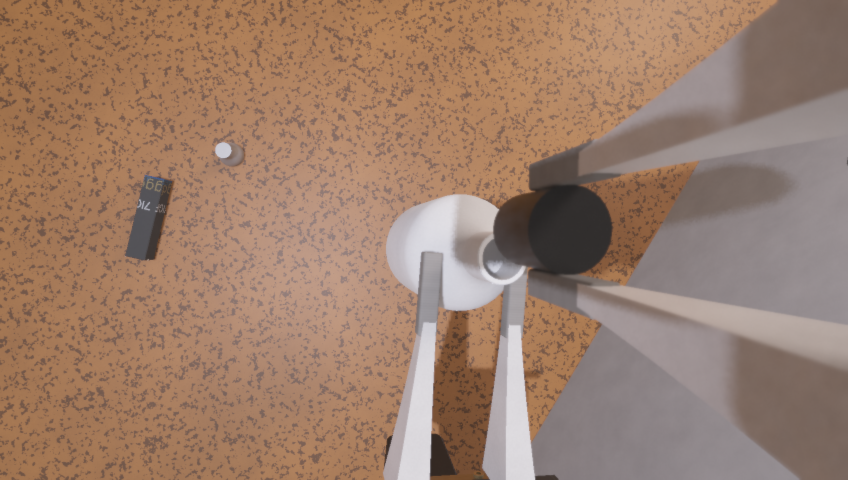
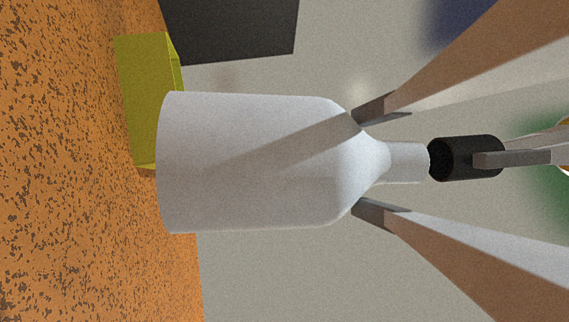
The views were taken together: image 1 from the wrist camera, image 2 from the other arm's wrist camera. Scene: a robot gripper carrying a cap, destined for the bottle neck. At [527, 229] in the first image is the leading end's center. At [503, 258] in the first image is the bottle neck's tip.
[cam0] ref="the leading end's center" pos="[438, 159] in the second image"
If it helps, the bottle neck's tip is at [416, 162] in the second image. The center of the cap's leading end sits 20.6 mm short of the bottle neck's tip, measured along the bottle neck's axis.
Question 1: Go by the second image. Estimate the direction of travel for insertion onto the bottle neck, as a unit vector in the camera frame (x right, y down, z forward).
[-0.99, 0.00, -0.17]
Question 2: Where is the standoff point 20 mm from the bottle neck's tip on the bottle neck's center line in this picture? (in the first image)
[527, 261]
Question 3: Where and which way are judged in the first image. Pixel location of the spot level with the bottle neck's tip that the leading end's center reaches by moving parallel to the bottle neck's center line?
[502, 230]
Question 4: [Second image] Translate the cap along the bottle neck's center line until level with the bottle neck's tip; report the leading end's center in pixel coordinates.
[403, 159]
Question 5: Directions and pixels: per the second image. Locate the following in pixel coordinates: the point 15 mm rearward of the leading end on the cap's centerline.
[463, 157]
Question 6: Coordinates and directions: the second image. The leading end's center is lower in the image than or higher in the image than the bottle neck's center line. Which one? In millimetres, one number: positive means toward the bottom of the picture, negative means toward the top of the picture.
-1.2
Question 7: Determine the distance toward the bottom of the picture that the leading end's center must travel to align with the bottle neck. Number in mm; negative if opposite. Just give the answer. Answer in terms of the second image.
1.2
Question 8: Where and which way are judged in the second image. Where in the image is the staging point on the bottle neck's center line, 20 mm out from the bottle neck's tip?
[452, 162]
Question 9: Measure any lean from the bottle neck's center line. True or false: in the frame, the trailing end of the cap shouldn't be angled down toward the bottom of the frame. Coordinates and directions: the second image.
False
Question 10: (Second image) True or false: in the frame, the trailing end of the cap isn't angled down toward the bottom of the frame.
True
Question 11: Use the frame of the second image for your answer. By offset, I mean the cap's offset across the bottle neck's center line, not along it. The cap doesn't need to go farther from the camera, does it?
No, it doesn't.
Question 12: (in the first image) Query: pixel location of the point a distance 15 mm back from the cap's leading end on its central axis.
[547, 229]
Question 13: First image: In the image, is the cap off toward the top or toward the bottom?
Top
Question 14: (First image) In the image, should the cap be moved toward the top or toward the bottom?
Bottom
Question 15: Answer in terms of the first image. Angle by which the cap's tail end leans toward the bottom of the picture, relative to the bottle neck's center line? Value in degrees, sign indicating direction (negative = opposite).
1
